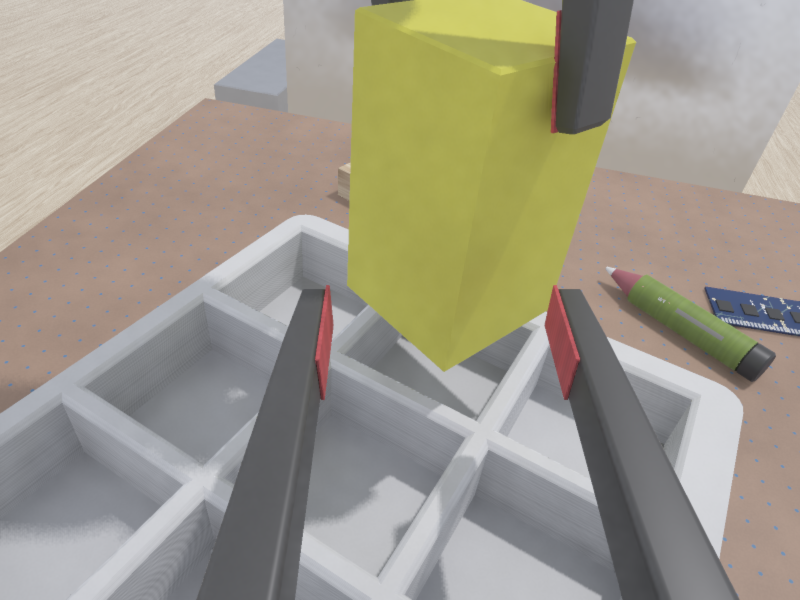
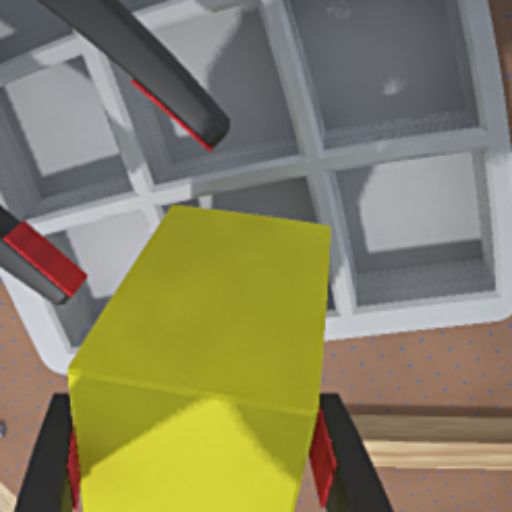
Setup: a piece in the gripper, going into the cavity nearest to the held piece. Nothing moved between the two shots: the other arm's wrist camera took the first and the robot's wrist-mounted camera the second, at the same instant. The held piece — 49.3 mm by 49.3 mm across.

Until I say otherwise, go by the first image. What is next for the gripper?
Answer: Turn the piece 20° anticlockwise, as seen from its back end. Shift the piece 0.0010 m to the right. Then slide it straight in.
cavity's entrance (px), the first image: (443, 338)
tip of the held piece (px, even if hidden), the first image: (447, 299)
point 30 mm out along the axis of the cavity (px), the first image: (454, 274)
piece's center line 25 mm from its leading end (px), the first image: (457, 240)
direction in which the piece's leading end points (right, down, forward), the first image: [-0.08, 0.76, 0.65]
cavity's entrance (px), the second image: (250, 259)
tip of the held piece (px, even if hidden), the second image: (245, 282)
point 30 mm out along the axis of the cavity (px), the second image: (237, 301)
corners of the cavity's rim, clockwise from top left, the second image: (160, 207), (305, 178), (335, 312), (202, 330)
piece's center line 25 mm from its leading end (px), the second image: (233, 322)
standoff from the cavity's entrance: 0.0188 m
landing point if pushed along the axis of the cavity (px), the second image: (252, 257)
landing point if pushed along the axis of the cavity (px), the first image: (440, 338)

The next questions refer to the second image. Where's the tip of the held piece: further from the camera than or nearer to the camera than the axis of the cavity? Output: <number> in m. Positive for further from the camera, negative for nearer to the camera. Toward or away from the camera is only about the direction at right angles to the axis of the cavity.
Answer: -0.0010

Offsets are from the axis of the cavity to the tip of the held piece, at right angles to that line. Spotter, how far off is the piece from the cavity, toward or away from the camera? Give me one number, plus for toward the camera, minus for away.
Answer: +1.0 mm
